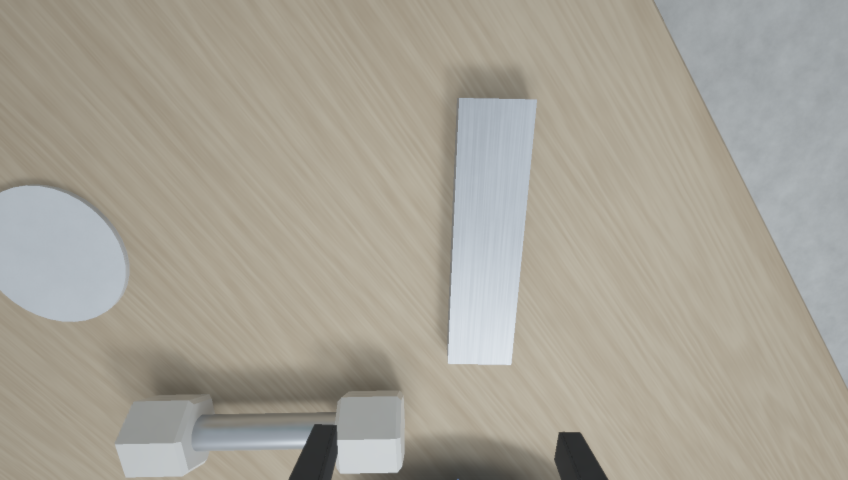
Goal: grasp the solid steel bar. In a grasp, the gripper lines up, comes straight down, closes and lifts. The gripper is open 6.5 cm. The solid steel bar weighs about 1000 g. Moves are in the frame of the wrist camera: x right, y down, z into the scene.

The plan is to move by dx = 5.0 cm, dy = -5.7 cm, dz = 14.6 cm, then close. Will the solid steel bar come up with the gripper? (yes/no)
no

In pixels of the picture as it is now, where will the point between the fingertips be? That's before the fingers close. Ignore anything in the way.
(513, 244)

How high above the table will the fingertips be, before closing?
0.9 cm
